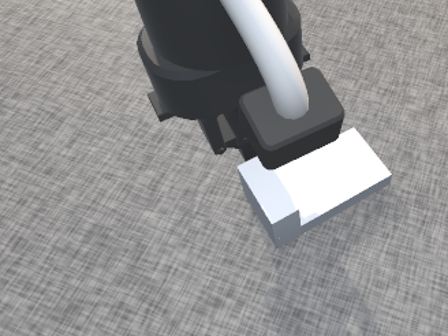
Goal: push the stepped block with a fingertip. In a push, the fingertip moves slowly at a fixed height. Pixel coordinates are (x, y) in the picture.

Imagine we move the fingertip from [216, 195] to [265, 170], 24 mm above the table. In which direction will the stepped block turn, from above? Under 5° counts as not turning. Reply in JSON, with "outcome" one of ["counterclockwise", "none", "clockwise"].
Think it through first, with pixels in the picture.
In the picture, it goes mostly right.
The center of mass is at [305, 187]. Projected to the push's height, it's at [304, 177].
The push's line passes above the center of mass.
Pushing right, above the center of mass, turns it clockwise.
Answer: {"outcome": "clockwise"}
